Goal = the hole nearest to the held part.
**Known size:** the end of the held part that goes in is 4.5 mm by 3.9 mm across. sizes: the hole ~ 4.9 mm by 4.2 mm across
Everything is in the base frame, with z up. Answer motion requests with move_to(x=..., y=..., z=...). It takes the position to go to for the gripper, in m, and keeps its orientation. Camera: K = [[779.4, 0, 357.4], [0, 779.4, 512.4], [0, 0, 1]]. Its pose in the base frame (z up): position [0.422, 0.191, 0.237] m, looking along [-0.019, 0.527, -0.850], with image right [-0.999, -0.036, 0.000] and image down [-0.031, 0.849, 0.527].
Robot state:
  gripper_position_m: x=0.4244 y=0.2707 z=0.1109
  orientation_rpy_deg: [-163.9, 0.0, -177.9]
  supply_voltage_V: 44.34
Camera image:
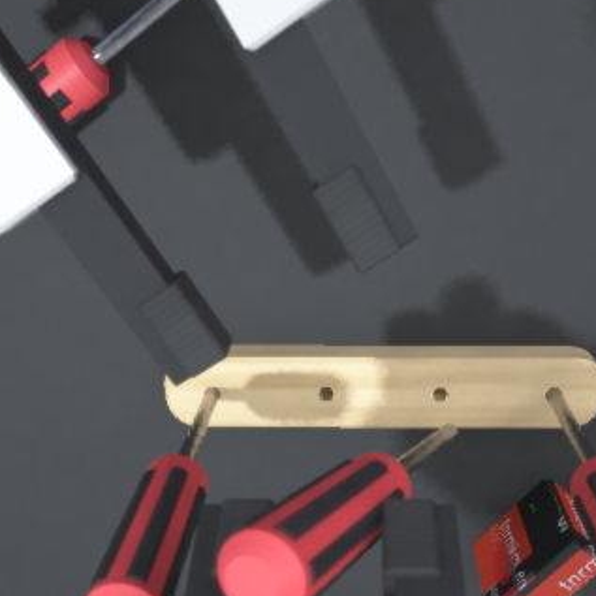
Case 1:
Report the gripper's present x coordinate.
0.4244

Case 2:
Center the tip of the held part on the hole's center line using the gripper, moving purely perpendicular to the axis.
move_to(x=0.4250, y=0.2708, z=0.1109)

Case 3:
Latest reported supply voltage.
44.34 V

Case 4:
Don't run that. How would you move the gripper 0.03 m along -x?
move_to(x=0.3944, y=0.2707, z=0.1109)
